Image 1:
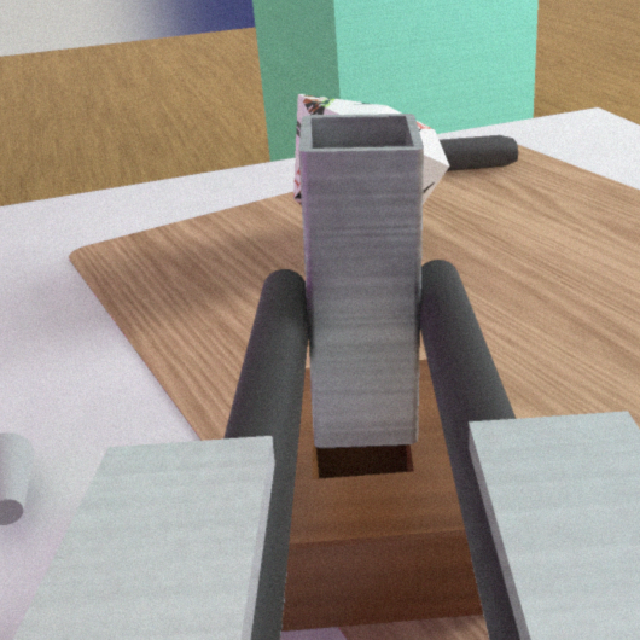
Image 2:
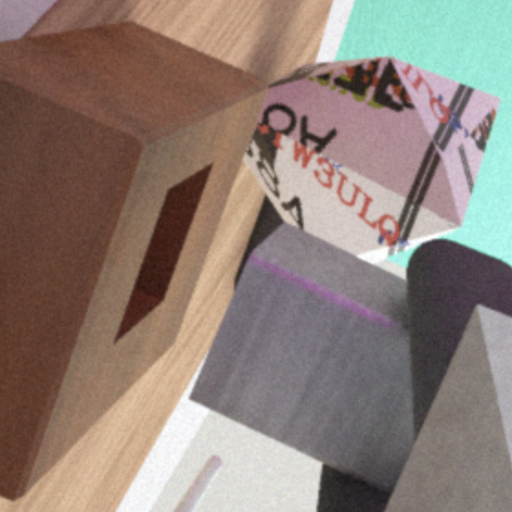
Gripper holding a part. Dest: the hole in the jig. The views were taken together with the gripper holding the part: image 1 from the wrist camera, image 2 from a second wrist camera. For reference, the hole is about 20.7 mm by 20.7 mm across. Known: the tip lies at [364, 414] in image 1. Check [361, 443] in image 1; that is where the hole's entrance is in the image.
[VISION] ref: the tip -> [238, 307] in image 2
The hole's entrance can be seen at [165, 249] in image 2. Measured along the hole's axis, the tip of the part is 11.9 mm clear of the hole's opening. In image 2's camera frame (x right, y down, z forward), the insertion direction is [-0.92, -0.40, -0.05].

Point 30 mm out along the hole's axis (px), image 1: [352, 322]
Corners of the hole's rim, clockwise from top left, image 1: [312, 417], [405, 410], [414, 471], [312, 479]
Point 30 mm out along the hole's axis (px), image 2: [384, 344]
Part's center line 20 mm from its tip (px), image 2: [386, 377]
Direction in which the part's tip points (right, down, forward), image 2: [-0.90, -0.43, -0.05]
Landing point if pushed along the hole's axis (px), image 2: [148, 268]
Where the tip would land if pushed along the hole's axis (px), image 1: [367, 460]
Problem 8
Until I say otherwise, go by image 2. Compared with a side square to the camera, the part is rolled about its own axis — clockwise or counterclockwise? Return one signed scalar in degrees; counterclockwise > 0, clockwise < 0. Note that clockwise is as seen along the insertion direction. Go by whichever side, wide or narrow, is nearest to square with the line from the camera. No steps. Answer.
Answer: 19
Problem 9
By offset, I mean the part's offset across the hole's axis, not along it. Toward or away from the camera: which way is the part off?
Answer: Toward the camera
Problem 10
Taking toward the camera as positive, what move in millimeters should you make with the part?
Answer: -5 mm
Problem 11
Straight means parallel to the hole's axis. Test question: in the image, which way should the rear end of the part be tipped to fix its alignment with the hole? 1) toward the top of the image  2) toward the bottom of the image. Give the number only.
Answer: 1
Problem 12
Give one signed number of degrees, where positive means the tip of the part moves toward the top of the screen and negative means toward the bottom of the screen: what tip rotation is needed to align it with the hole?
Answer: -2
